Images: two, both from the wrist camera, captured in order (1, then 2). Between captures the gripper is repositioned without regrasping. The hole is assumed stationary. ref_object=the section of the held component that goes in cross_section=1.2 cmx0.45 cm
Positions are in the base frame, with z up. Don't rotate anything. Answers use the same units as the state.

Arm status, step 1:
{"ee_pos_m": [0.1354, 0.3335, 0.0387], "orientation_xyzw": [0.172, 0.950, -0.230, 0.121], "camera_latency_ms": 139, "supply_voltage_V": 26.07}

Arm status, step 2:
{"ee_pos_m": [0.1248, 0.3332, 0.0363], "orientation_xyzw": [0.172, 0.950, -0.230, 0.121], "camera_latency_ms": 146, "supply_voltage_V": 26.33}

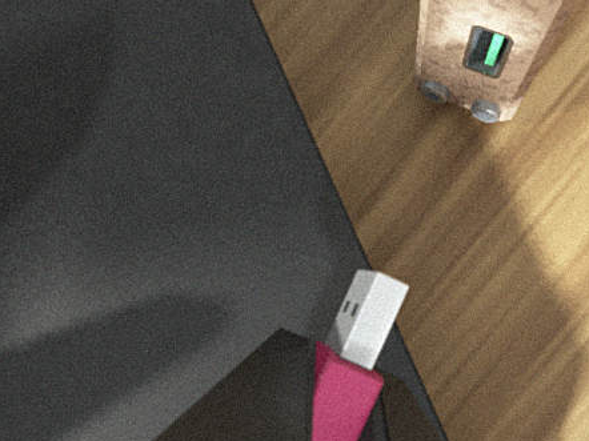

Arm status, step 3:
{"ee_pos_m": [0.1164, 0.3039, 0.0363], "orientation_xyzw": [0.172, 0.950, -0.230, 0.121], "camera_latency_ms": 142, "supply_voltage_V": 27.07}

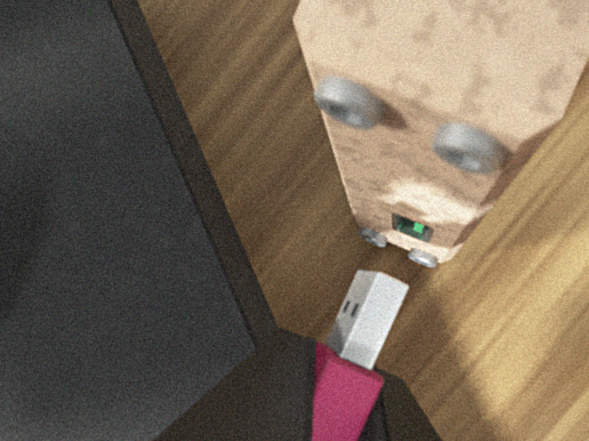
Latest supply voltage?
27.07 V
